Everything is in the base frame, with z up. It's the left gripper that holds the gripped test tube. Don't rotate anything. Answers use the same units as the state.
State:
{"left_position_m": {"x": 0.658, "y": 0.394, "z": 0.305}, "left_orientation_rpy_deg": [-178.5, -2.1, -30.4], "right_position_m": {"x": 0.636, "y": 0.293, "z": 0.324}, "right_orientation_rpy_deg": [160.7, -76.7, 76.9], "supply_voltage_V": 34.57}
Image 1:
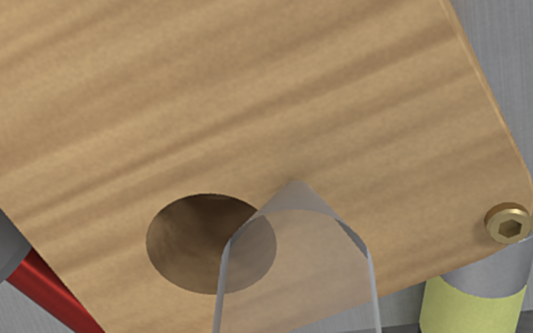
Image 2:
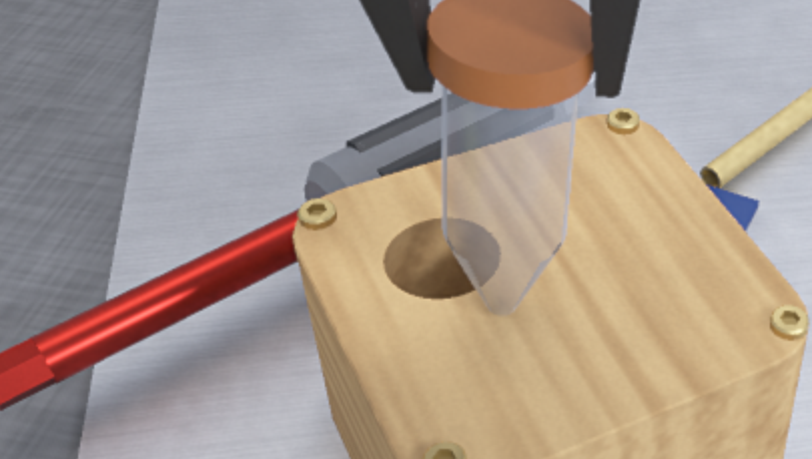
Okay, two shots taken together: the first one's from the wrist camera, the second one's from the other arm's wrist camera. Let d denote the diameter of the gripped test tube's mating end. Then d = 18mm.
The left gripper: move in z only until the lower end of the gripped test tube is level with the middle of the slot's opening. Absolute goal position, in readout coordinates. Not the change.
{"x": 0.658, "y": 0.394, "z": 0.303}
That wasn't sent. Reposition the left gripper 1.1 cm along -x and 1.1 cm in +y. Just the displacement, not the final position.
{"x": -0.011, "y": 0.011, "z": 0.000}
